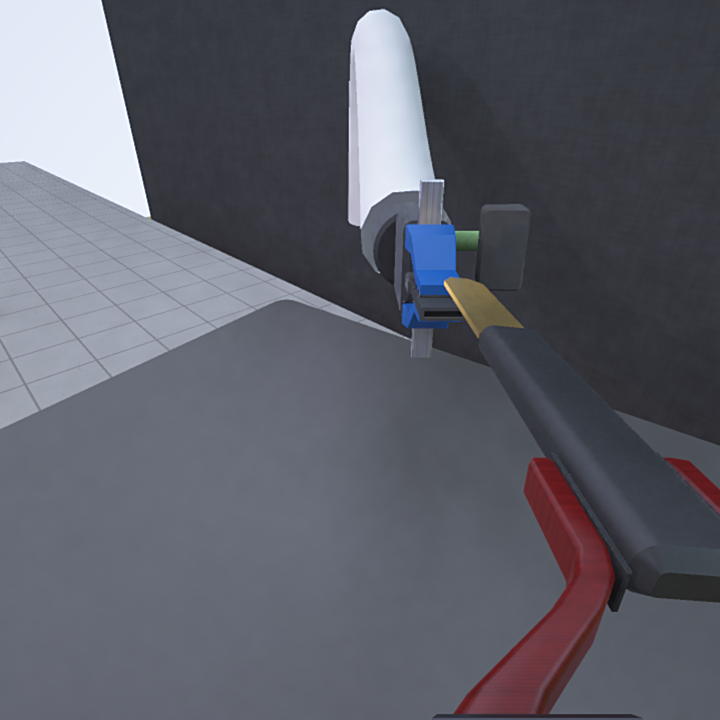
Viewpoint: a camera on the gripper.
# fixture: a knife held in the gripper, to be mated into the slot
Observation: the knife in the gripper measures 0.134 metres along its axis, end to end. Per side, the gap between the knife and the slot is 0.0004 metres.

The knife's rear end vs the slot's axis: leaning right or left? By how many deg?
0 degrees
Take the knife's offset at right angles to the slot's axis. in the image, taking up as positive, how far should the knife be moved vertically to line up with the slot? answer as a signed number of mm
-15.0 mm
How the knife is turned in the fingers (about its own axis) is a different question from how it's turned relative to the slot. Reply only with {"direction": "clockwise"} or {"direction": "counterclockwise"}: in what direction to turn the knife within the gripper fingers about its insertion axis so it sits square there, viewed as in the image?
{"direction": "counterclockwise"}
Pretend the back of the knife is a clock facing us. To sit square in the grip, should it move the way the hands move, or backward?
It should move backward, 6°.
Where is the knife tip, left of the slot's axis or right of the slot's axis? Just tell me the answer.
right
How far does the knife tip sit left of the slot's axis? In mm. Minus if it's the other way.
-4.9
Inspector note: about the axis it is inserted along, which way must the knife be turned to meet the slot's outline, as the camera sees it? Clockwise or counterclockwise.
counterclockwise
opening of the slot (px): (443, 314)
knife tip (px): (459, 278)
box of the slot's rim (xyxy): [424, 311, 463, 317]
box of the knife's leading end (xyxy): [450, 276, 468, 280]
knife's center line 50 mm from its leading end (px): (494, 323)
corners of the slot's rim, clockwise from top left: (424, 311), (463, 311), (462, 317), (424, 317)
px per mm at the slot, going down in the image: 2.3
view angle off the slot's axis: 22 degrees
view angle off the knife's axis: 19 degrees
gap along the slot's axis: 0.2 mm
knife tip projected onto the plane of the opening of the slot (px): (459, 278)
